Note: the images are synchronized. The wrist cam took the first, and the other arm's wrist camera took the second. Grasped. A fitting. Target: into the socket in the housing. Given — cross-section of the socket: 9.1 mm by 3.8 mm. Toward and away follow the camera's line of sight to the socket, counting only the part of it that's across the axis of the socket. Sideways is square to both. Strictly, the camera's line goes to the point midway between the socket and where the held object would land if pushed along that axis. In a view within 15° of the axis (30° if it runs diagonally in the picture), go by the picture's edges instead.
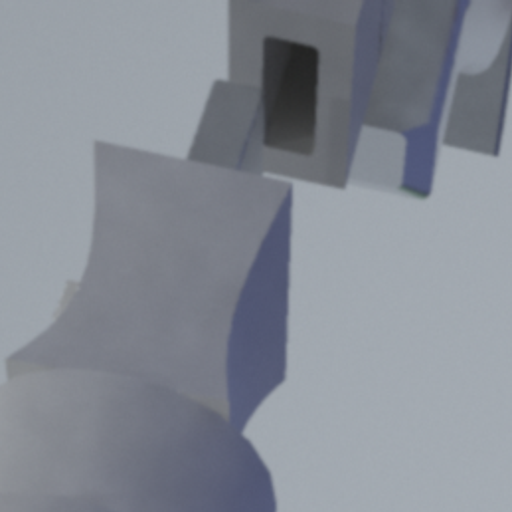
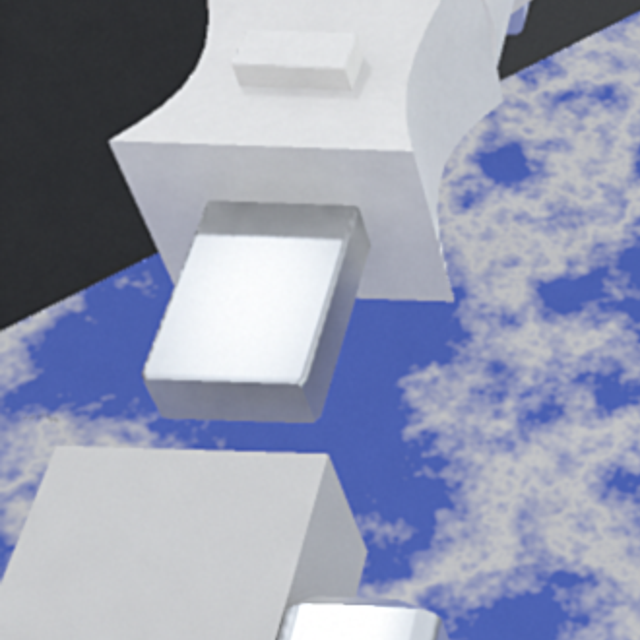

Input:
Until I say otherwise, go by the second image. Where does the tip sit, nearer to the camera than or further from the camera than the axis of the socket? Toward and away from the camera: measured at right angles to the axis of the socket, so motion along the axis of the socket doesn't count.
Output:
nearer

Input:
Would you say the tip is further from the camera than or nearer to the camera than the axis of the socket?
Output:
nearer

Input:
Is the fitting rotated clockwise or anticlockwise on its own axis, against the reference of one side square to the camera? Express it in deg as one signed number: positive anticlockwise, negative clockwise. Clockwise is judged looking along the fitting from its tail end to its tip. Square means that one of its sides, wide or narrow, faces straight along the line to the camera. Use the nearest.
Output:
-27

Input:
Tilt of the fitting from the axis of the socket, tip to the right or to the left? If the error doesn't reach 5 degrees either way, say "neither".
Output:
neither

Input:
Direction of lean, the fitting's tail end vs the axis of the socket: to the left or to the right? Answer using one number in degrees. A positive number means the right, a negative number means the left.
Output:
0

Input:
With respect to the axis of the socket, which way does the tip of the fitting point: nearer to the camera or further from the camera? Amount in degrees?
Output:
0 degrees

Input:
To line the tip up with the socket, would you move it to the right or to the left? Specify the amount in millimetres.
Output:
right, 0.9 mm

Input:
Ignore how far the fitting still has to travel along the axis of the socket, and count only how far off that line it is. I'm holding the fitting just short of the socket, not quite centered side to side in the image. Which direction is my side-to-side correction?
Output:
Rightward.
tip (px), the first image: (239, 135)
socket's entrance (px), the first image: (289, 97)
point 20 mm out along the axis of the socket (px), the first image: (228, 291)
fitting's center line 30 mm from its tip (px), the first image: (133, 457)
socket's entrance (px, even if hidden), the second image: (217, 500)
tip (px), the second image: (230, 401)
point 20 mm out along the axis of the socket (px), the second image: (304, 235)
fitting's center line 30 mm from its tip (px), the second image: (350, 44)
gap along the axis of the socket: 4.8 mm
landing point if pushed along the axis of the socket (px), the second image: (206, 471)
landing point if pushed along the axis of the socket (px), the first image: (254, 92)
